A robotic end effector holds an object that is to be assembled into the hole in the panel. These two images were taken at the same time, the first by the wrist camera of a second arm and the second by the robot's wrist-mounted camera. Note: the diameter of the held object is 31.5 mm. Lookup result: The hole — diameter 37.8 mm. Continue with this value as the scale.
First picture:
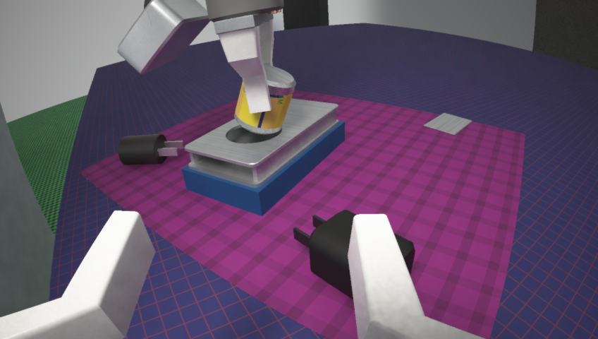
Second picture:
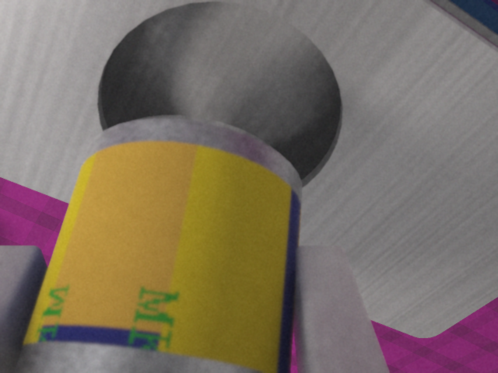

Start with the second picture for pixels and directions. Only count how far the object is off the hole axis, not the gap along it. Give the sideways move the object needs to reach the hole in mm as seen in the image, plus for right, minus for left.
+2.4 mm
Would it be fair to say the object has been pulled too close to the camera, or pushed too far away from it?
pushed
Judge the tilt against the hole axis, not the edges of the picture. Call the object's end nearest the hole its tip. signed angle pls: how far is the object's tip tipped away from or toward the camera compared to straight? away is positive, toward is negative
-21.8°
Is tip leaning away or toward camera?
toward
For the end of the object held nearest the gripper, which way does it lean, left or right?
left
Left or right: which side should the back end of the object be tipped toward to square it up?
Right
